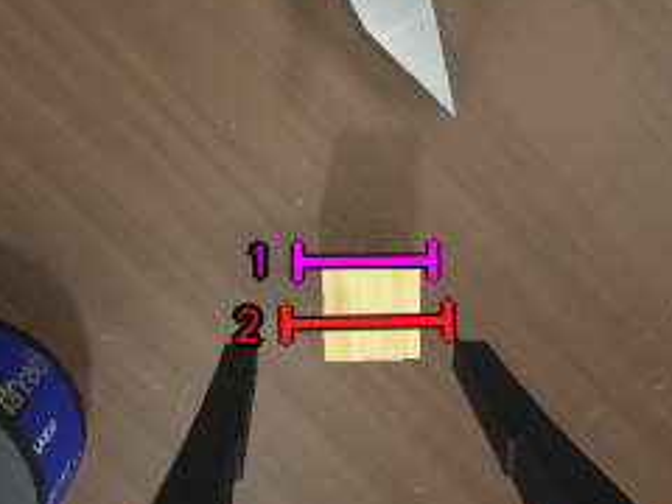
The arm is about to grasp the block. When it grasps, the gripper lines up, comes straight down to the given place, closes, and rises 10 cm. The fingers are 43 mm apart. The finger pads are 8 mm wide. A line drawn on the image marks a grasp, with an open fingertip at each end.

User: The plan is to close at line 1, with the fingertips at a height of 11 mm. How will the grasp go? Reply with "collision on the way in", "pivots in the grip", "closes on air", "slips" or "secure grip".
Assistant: secure grip
